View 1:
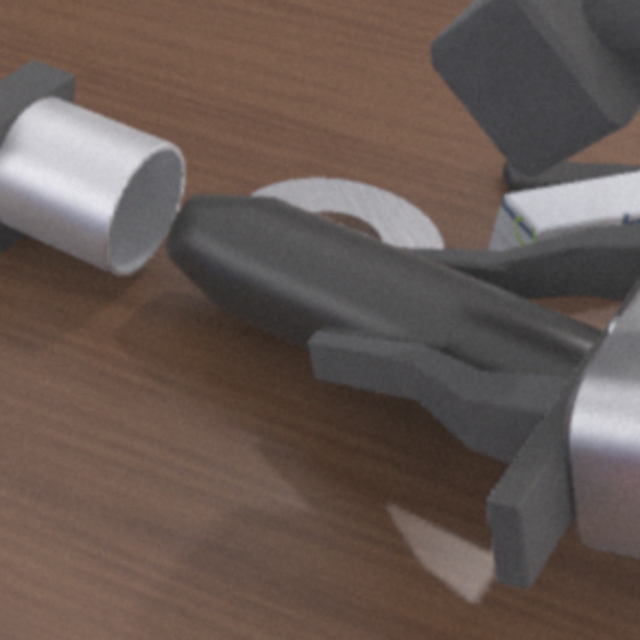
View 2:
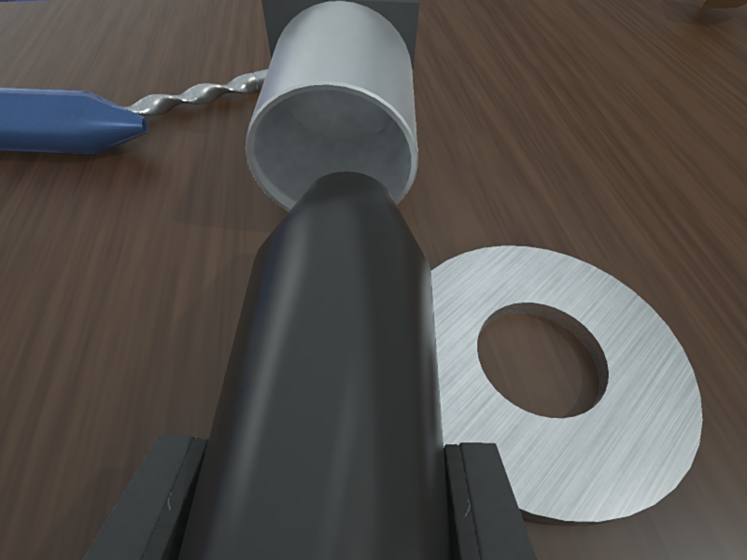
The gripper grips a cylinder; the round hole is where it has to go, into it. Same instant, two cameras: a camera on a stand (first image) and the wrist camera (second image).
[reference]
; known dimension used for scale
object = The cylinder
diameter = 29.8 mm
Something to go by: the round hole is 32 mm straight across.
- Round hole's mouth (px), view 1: (147, 211)
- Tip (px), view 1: (186, 227)
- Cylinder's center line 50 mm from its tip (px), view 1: (371, 307)
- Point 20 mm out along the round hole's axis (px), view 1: (216, 241)
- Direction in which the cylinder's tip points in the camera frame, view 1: [-0.79, -0.41, 0.46]
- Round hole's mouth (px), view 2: (332, 165)
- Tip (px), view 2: (349, 208)
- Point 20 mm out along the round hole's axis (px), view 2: (323, 237)
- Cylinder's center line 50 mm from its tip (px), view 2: (325, 484)
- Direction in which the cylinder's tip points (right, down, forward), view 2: [0.03, -0.79, 0.61]
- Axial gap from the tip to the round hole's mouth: 9.2 mm
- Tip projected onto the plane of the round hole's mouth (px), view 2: (351, 177)
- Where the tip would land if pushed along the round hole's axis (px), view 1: (155, 214)
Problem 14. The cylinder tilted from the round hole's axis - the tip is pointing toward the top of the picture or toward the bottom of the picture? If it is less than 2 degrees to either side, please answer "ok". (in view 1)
ok
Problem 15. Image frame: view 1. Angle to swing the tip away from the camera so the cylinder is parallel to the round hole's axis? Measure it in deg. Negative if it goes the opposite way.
-0.3
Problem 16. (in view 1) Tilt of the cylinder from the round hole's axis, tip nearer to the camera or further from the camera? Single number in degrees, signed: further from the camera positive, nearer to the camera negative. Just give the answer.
0.3
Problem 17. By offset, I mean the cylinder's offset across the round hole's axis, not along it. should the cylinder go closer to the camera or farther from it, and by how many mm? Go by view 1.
closer to the camera, 4.9 mm
